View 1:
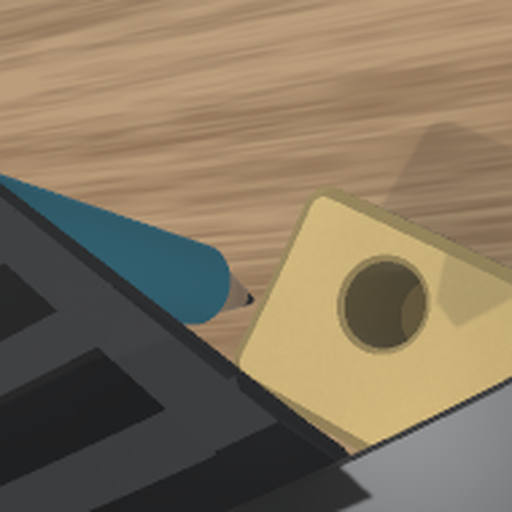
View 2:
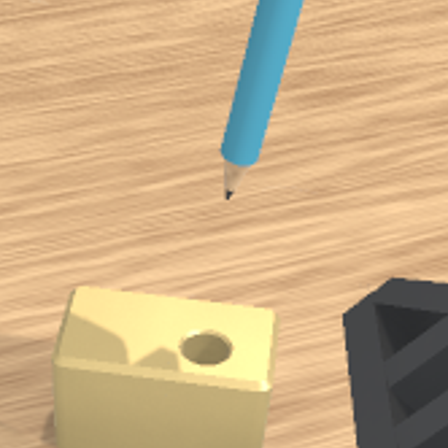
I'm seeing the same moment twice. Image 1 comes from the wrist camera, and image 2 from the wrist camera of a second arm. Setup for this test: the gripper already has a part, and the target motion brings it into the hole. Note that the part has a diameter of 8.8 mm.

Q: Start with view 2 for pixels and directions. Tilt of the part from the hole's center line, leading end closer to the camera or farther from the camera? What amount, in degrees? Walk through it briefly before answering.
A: If it were straight, the part would be seen about 56° from end-on
It's seen about 55° from end-on
Its back end leans 56 - 55 = 1° closer to the camera, so its leading end points farther from the camera
So: Farther, 1°
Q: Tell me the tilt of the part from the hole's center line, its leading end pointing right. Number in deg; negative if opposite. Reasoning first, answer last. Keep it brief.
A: Leading end at [227, 198]
30 mm back along its center line: [259, 80]
If it were straight, that would be at [240, 75]
The difference has a component of 19.6 px right
At about 4.72 px/mm, that's 19.6 / 4.72 = 4.2 mm
Its back end leans asin(4.2 / 30) = 8° that way, so its leading end points left
So: -8
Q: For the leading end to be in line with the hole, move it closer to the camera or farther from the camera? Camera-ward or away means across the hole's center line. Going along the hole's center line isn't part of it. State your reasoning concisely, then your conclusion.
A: View 2: leading end at [227, 198], hole at [205, 347]
View 1: leading end at [251, 300], hole at [382, 304]
Let g be the gap along the axis, d the offset away from view 2's camera, and s the offset to the right in view 2
s ≈ 1.5 mm
In view 2 it looks 34.3 mm out along the axis: 0.75 g + 0.66 d = 34.3
In view 1 it looks 2.7 mm across the axis (down is positive): 0.98 d - 0.2 s = 2.7
Solving: g = 43.0 mm, d = 3.1 mm
So: Closer
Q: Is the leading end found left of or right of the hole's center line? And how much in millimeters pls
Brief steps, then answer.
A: Leading end at [227, 198], hole at [205, 347]
Gap along the axis ≈ 43.0 mm
Pushed straight in, it lands at [212, 339]
Its miss has a component of 5.7 px right
Scale that way ≈ 3.81 px/mm
Offset = 5.7 / 3.81 = 1.5 mm
So: Right, 1.5 mm
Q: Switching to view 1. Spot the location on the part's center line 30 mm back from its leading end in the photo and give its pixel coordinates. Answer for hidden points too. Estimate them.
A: [96, 255]
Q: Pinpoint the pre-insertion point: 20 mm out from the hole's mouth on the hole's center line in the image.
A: [338, 295]
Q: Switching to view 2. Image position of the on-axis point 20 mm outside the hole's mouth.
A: [212, 285]
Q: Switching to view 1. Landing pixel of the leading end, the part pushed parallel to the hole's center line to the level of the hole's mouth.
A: [365, 320]
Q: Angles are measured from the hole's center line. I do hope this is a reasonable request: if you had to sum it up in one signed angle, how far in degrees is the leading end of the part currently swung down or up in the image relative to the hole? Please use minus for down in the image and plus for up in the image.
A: -3°
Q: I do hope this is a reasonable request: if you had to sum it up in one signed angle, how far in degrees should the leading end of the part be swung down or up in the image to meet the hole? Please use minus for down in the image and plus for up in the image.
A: +3°
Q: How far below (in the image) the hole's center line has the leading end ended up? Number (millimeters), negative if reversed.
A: 2.6
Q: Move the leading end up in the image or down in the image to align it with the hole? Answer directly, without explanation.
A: Up
